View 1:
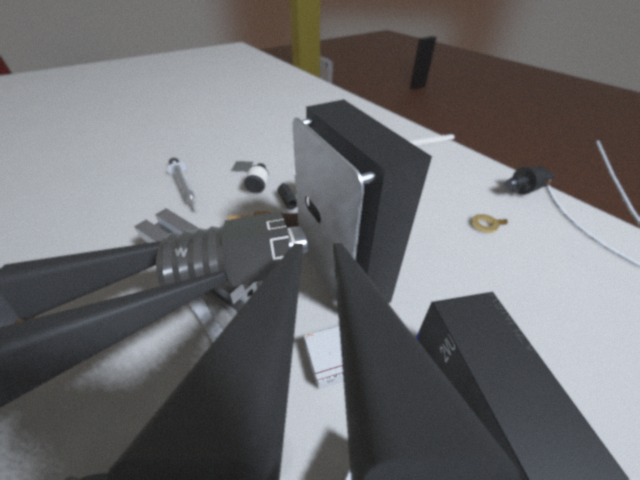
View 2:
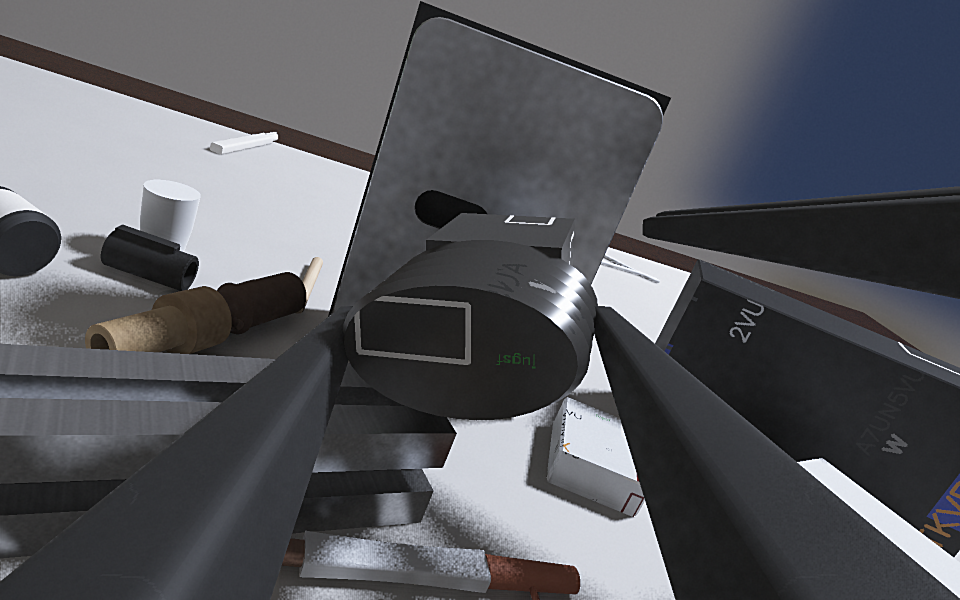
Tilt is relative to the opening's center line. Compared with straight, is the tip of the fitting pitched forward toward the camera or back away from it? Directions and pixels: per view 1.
The tip is pitched forward toward the camera.
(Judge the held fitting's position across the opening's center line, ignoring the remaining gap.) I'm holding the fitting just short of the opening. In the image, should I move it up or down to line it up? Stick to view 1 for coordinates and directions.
up
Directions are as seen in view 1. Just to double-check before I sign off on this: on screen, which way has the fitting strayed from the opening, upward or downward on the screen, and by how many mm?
Downward, 16.4 mm
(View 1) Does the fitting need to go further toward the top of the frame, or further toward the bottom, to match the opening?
Further toward the top
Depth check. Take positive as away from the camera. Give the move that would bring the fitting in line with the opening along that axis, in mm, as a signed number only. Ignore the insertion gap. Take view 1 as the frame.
+16.8
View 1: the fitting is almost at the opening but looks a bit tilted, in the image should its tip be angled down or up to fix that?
its tip should be angled up.
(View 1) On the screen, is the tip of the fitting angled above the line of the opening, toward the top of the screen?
No
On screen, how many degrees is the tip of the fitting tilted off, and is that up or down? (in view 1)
9°, down
